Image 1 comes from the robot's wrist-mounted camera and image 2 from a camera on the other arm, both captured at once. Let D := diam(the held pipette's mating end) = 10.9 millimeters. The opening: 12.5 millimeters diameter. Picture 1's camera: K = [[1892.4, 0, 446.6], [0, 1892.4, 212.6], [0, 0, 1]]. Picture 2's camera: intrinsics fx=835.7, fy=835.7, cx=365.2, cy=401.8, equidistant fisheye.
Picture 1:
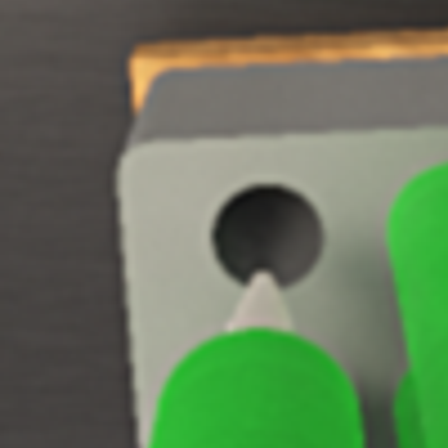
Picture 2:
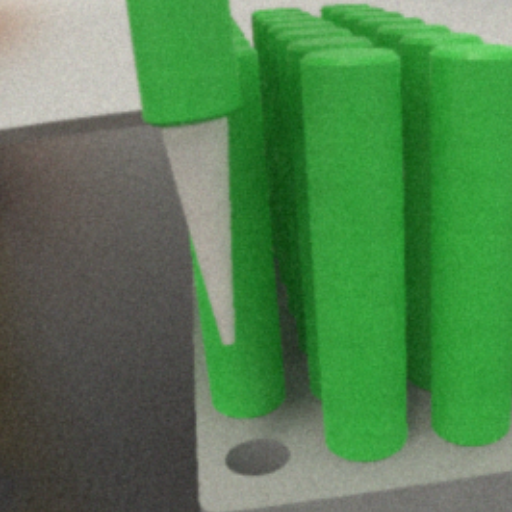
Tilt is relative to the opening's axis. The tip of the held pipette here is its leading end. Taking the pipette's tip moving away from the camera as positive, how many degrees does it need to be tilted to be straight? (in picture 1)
-2.4°
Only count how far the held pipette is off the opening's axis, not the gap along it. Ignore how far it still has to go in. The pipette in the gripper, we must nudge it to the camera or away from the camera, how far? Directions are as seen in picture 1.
Away from the camera, 2.6 mm.
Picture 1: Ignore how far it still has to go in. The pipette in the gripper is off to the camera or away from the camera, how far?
To the camera, 2.6 mm.
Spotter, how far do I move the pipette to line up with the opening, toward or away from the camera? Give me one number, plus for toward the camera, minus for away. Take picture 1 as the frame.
-2.6 mm
